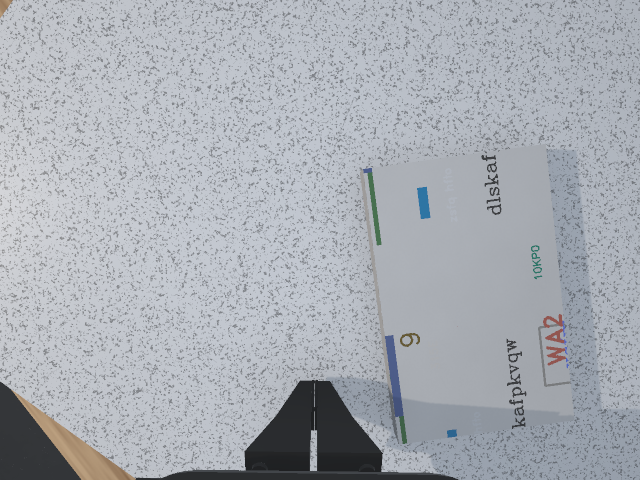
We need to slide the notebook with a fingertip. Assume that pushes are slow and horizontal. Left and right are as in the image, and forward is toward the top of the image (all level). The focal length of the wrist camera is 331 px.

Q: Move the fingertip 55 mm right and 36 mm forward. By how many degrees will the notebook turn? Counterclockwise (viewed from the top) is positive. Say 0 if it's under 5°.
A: 0

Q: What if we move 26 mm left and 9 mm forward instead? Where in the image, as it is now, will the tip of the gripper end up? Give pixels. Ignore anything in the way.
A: [261, 374]

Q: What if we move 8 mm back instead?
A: [314, 407]
